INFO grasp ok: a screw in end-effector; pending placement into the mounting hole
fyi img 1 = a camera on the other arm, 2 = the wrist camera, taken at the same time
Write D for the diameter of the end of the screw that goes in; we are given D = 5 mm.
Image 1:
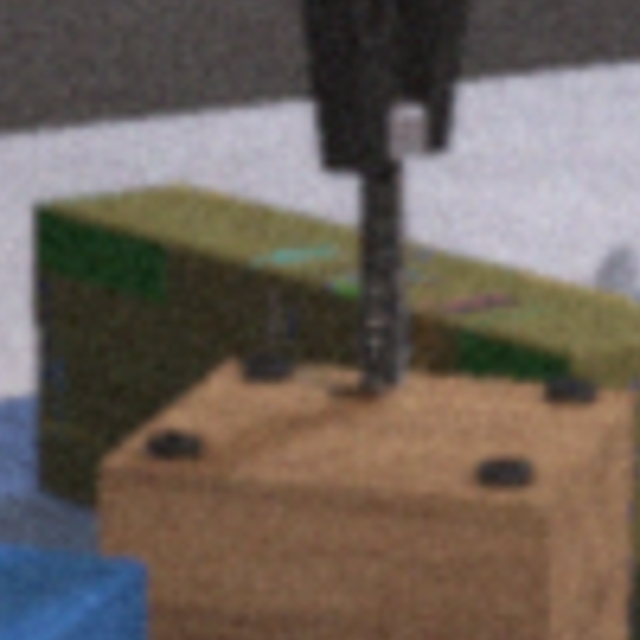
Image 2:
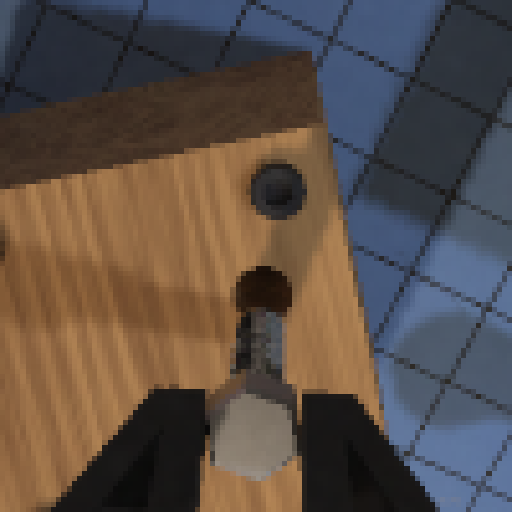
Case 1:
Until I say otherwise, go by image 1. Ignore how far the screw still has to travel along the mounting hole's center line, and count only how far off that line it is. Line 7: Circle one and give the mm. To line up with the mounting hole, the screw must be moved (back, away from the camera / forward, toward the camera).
Back, away from the camera, 2 mm
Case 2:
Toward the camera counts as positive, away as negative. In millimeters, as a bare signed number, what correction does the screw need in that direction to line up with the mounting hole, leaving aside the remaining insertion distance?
-2
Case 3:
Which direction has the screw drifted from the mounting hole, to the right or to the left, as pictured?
It has drifted to the right.
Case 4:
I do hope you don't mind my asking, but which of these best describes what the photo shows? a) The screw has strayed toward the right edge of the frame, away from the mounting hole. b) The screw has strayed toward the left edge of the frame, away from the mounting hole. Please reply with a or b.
a
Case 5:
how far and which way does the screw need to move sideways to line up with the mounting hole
3 mm left
